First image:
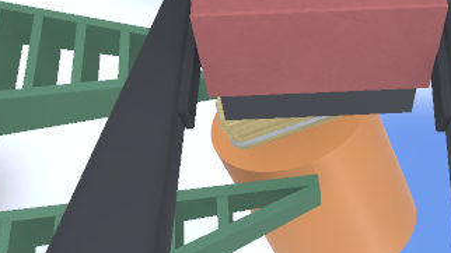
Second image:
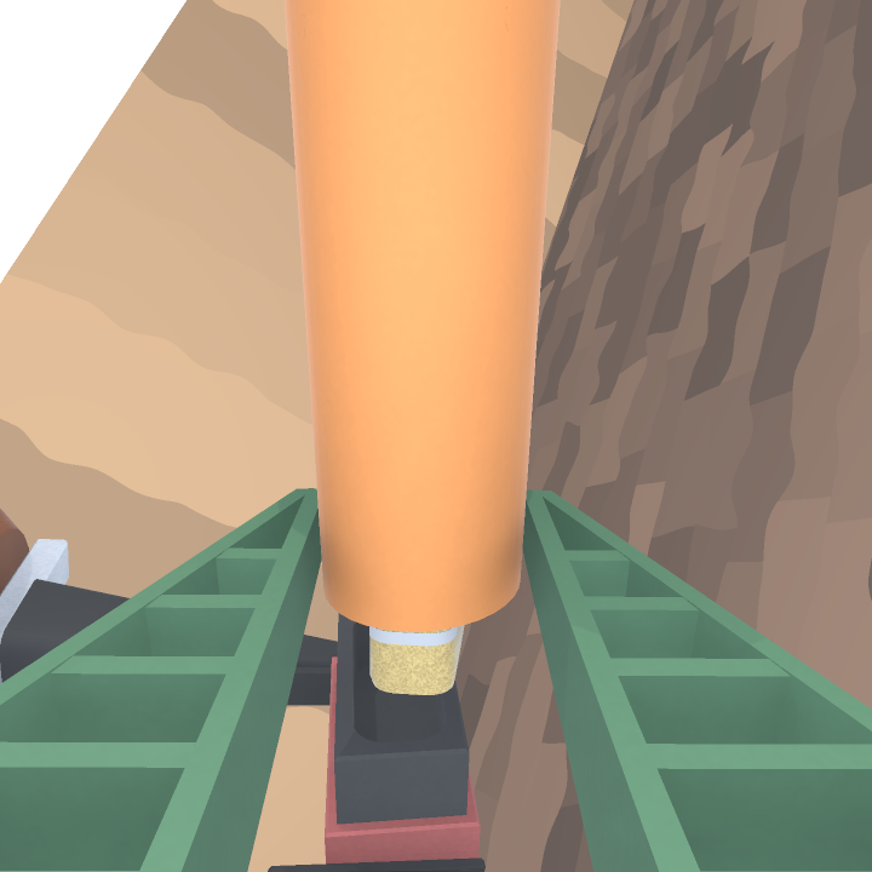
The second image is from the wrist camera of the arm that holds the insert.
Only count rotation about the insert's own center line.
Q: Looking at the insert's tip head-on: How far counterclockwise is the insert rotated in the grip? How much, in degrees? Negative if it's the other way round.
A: 7.1

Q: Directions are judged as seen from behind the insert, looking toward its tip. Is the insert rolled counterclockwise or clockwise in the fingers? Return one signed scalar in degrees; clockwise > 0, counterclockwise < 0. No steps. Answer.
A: 7.1

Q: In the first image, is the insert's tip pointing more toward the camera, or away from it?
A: toward
